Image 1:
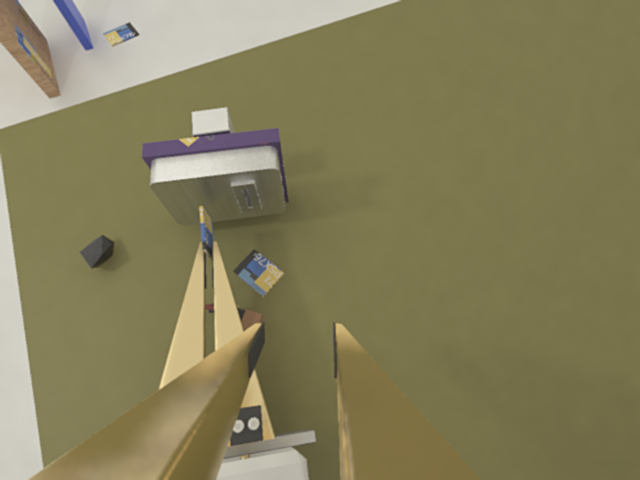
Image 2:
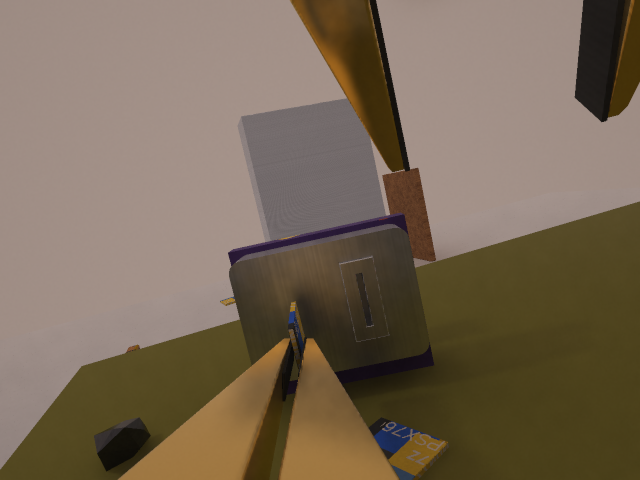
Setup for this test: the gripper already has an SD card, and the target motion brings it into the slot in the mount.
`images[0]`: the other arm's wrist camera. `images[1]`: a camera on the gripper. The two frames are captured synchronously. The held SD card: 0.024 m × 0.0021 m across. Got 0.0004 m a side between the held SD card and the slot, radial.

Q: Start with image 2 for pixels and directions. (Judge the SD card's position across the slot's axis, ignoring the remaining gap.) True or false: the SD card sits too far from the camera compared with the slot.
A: True

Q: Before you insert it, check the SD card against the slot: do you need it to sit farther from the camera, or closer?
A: Closer

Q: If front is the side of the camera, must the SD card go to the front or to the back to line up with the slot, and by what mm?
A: To the front, 10.3 mm.

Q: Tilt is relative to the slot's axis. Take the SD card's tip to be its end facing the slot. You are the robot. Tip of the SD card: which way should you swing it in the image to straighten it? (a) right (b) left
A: a

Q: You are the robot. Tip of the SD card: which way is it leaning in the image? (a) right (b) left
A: b

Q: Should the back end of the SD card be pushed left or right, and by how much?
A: Left, 3°

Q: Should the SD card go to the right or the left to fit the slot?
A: It should go to the right.

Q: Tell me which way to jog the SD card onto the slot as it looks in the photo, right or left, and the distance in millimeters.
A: Right, 29.0 millimeters

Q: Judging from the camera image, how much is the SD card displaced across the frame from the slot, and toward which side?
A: 29.0 mm toward the left

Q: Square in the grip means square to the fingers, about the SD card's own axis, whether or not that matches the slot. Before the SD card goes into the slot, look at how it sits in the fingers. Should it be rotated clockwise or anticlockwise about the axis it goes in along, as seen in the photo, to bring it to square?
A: It should be rotated clockwise.
